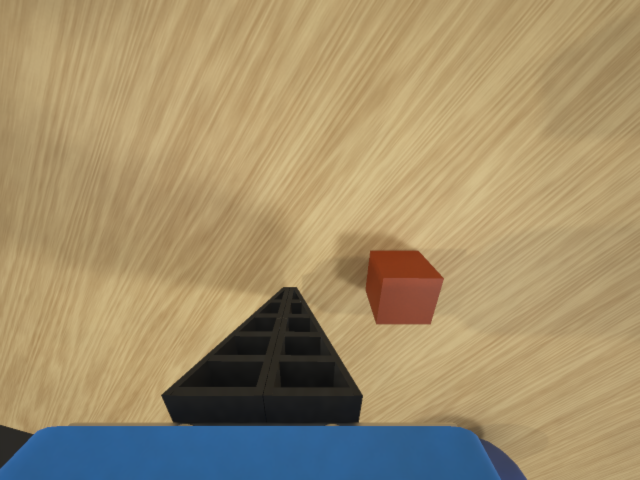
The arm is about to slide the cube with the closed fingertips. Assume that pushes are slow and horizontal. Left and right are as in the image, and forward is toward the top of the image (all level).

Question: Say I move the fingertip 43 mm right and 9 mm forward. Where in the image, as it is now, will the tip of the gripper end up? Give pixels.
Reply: (377, 285)

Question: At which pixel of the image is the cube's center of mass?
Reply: (398, 285)

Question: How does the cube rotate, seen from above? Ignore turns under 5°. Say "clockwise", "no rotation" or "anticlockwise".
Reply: no rotation
